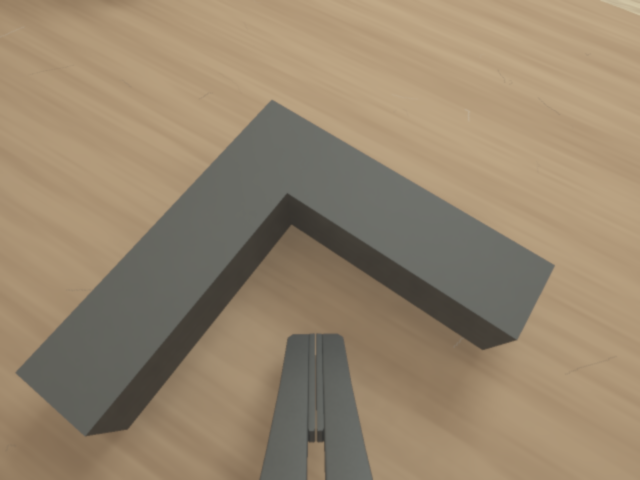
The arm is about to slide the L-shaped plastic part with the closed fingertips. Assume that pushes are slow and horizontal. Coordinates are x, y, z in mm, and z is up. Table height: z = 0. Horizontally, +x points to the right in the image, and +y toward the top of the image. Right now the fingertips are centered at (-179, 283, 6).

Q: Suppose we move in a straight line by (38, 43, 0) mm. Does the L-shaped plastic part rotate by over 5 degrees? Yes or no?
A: Yes

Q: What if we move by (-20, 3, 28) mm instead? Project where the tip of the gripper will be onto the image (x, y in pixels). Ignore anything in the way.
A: (231, 310)

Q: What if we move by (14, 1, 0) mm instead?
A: (362, 335)

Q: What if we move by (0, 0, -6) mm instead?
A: (315, 341)
